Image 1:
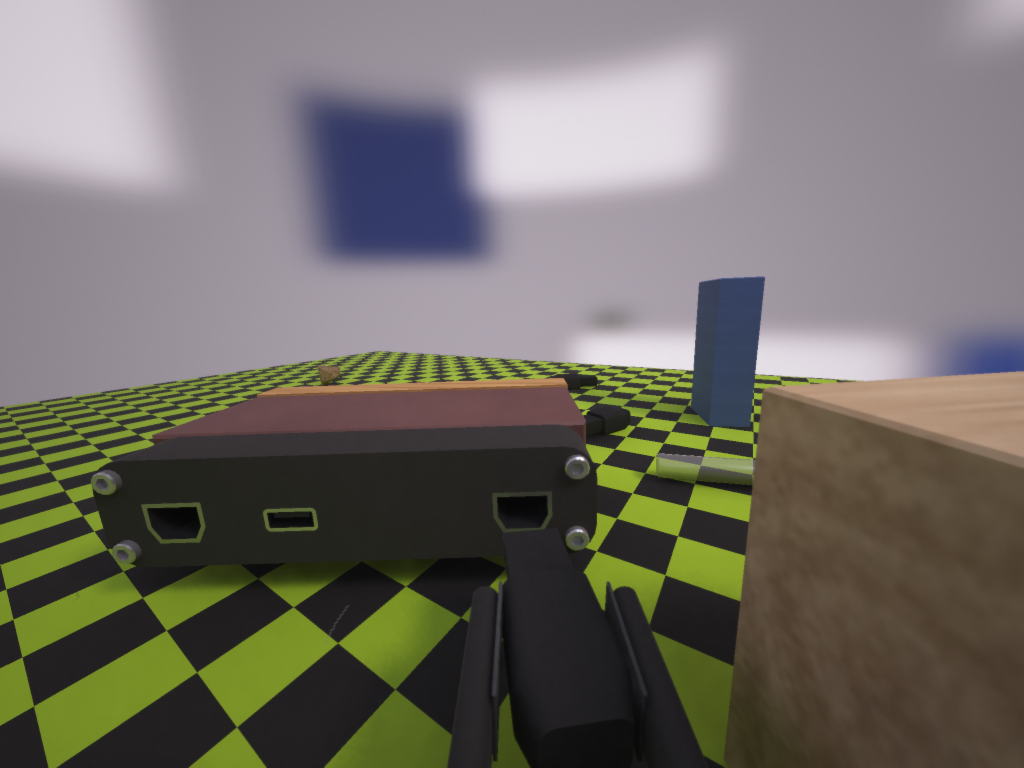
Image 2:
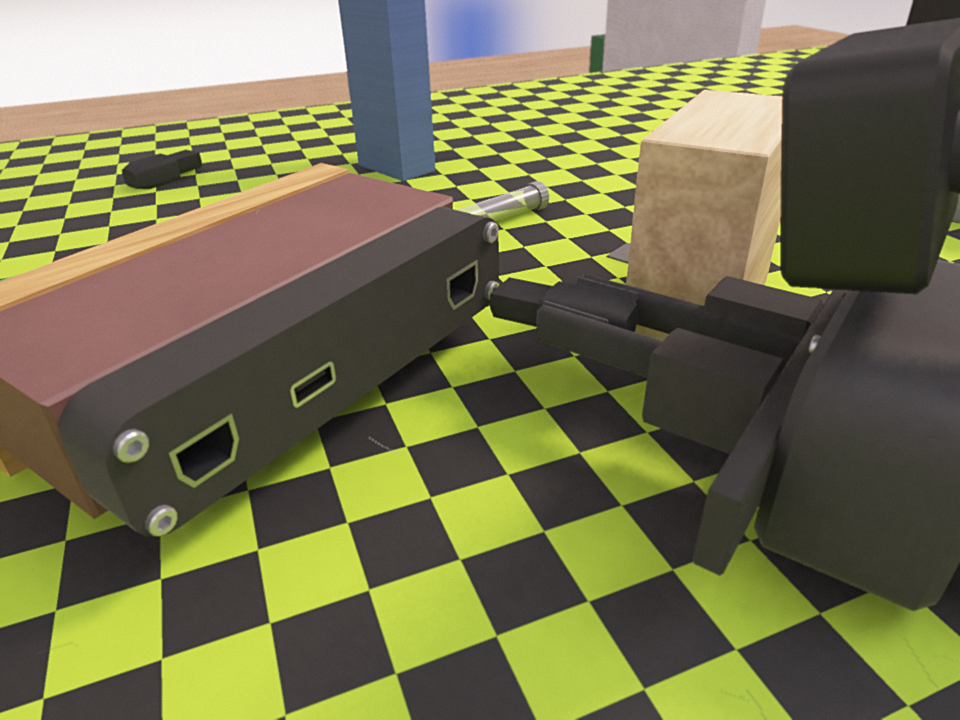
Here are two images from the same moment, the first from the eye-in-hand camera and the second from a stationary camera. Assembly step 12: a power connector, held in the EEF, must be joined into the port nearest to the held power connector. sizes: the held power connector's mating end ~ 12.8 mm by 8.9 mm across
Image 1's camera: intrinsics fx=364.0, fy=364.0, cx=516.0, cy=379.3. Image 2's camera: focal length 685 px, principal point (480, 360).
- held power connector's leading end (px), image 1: (530, 546)
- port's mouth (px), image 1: (522, 512)
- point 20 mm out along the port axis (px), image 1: (524, 564)
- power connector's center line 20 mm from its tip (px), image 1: (548, 616)
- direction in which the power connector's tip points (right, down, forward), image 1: [-0.14, -0.19, 0.97]
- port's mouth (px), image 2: (463, 286)
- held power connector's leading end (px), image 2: (499, 298)
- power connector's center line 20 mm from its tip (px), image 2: (560, 311)
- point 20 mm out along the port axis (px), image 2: (517, 303)
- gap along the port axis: 12.6 mm
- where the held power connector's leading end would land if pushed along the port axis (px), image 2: (465, 287)
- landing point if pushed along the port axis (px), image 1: (528, 516)

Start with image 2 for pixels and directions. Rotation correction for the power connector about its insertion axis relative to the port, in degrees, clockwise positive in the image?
-2

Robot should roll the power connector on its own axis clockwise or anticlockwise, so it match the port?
anticlockwise

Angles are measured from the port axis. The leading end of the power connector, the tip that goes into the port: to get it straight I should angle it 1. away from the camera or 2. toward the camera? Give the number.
1

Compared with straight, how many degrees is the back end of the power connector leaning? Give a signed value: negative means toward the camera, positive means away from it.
+6°

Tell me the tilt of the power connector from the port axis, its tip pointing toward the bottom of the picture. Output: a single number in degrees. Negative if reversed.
5

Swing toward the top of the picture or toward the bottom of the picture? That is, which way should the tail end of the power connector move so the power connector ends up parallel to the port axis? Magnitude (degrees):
5° down

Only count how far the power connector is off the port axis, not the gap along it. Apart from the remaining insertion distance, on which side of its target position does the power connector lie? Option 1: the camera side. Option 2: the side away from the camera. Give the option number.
2

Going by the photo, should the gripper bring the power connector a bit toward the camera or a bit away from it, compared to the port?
A bit toward the camera, 1.9 mm.
